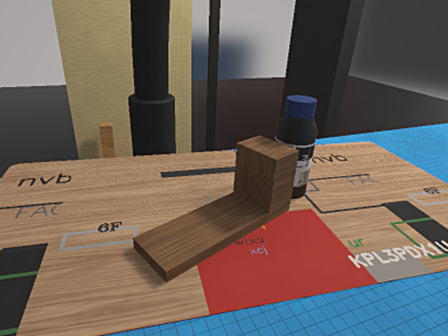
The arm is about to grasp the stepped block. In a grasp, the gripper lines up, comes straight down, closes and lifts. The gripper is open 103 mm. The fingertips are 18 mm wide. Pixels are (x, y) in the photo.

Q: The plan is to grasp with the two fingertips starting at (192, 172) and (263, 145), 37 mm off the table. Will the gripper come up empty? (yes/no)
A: yes
